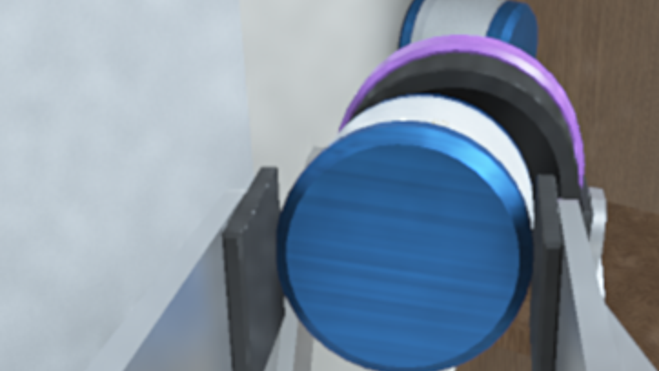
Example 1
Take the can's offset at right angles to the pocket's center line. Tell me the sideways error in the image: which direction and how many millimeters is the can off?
Left, 4.5 mm
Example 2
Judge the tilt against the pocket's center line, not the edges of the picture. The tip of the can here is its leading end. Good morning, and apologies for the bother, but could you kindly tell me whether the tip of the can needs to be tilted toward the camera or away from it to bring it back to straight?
Toward
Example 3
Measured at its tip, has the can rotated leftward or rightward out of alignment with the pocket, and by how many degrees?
Rightward, 2°
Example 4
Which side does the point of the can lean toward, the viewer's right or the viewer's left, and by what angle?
The viewer's right, 2°
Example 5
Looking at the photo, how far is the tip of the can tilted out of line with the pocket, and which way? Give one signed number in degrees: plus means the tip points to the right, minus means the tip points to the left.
2°
